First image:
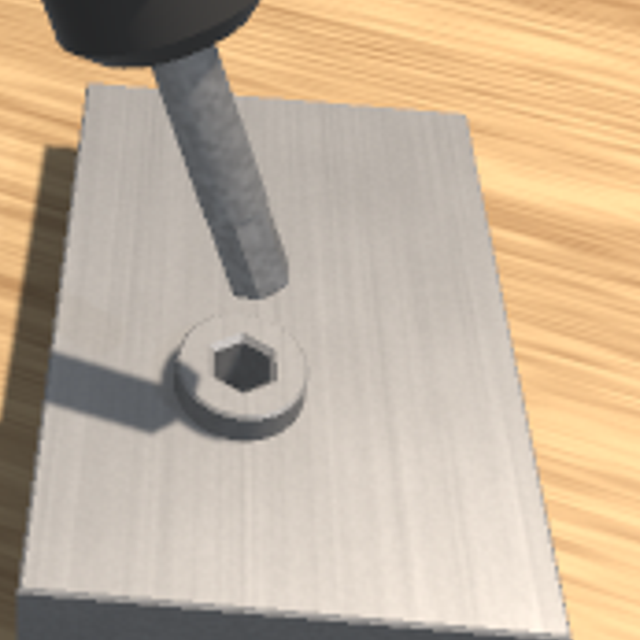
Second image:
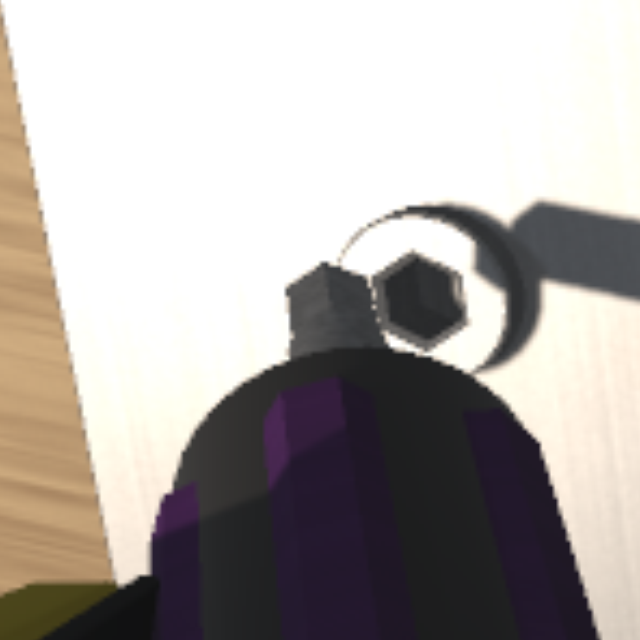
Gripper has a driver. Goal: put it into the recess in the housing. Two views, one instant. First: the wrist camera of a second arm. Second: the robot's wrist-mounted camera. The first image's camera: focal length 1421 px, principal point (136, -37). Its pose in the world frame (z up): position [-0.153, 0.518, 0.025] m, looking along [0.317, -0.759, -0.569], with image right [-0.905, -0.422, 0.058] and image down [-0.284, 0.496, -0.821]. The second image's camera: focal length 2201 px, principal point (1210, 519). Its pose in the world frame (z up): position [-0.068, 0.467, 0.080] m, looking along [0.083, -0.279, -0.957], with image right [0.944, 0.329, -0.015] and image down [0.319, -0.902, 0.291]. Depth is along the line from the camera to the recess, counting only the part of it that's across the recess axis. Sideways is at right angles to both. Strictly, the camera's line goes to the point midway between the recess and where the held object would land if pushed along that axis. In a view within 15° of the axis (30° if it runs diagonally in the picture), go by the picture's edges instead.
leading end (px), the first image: (262, 284)
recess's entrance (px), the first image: (242, 362)
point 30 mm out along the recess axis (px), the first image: (271, 176)
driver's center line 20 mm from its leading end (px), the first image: (207, 126)
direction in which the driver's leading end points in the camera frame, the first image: [0.32, 0.90, 0.30]
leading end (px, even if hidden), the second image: (330, 300)
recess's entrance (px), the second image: (420, 301)
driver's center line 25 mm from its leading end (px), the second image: (353, 440)
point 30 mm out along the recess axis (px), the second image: (276, 379)
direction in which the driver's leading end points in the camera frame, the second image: [-0.38, -0.48, 0.79]
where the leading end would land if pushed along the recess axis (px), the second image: (409, 262)
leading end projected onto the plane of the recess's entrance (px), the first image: (246, 387)

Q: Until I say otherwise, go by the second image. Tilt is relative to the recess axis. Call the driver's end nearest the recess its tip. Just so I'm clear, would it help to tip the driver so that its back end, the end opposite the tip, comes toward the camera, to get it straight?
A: No

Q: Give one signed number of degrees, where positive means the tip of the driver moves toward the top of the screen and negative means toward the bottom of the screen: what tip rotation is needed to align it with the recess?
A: -22

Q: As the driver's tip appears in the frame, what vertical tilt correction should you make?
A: Tip tilted down

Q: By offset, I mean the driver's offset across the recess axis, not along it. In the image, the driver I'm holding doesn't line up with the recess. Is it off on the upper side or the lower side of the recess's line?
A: upper

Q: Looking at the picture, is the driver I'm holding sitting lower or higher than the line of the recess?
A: higher

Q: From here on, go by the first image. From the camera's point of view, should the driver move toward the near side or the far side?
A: Toward the far side.
